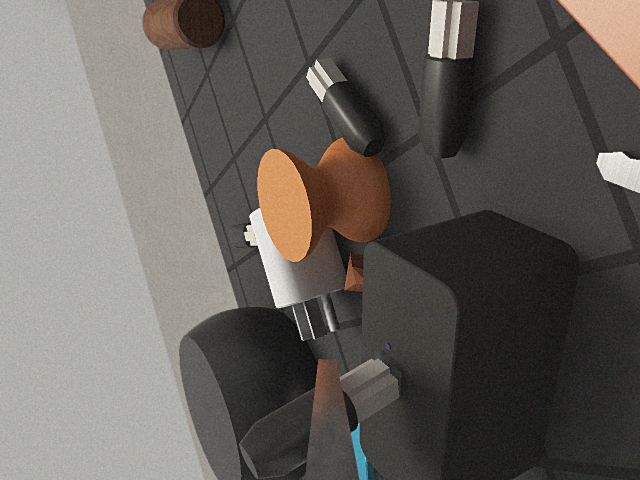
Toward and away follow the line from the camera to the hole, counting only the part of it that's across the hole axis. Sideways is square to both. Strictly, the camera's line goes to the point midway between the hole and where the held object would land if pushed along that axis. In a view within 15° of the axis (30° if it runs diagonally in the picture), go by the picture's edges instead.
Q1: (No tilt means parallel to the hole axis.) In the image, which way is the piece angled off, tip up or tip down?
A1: Tip up
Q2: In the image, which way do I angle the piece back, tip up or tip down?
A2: Tip down
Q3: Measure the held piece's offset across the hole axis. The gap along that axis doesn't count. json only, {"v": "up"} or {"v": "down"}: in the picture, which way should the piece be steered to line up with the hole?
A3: {"v": "up"}
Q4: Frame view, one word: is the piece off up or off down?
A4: down
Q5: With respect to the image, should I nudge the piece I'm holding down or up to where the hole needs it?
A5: up
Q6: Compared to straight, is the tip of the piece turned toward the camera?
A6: Yes
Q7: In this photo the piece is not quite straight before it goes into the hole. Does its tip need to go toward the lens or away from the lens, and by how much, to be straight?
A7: Away from the lens, 5.6°
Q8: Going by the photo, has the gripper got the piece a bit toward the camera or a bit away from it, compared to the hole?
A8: A bit toward the camera, 2 mm.
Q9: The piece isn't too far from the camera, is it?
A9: No, it isn't.
